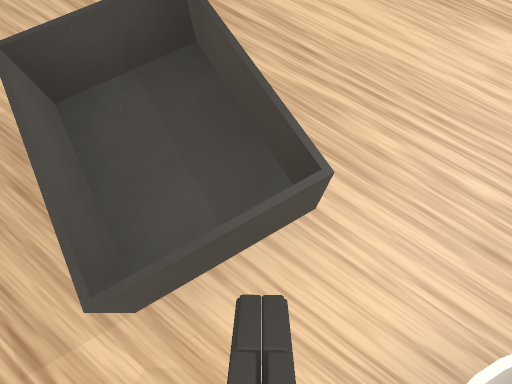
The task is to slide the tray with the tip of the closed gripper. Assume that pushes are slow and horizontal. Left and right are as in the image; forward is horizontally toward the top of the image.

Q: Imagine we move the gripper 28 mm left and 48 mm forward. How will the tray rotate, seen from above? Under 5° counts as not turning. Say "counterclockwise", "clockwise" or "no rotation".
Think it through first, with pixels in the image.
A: The push goes from (261, 317) to (199, 201).
In the image, it goes mostly up.
The center of mass is at (164, 137). Projected to the push's height, it's at (148, 108).
The push's line passes through the center of mass.
Pushing up, through the center of mass, slides it with almost no turn.
Answer: no rotation

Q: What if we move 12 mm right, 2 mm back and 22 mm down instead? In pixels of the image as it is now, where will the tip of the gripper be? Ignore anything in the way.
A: (289, 321)
